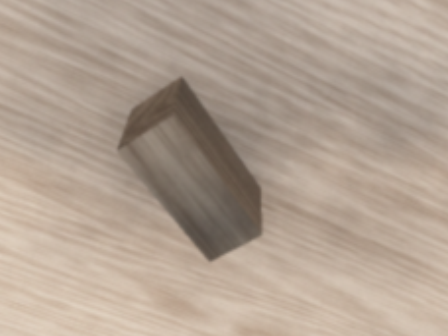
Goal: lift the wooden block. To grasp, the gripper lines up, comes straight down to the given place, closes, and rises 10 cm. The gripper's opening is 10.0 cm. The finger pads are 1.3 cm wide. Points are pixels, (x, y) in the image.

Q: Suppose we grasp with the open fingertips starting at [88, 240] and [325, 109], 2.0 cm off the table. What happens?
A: It's held firmly, and lifts cleanly.
